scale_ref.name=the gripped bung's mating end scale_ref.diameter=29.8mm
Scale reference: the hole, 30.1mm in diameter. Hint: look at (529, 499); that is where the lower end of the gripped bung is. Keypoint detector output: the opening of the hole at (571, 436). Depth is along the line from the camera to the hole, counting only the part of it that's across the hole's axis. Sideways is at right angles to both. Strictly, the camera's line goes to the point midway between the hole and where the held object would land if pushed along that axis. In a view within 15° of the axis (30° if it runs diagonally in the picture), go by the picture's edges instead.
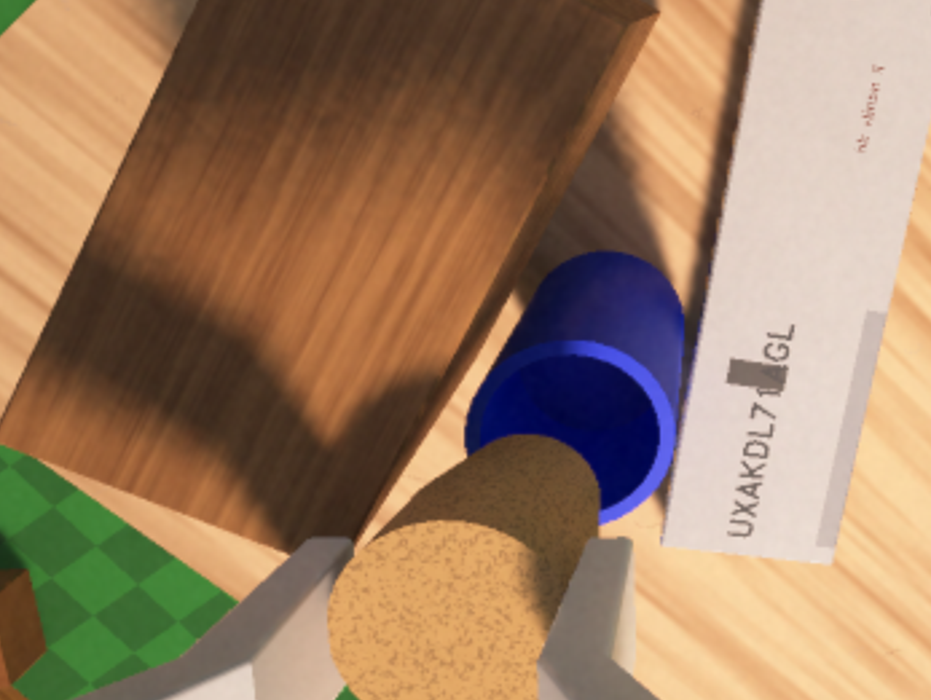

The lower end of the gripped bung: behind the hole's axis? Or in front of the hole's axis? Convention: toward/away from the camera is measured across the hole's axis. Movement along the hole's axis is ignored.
behind
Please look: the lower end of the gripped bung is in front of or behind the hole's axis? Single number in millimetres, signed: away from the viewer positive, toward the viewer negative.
8
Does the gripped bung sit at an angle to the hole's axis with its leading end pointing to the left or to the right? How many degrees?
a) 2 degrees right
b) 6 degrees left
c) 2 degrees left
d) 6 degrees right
d
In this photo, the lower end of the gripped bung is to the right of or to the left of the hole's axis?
left
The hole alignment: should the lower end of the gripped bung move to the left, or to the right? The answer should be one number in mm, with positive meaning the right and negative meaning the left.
3
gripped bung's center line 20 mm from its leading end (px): (491, 563)
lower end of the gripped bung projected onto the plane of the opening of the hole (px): (538, 473)
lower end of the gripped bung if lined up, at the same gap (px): (563, 460)
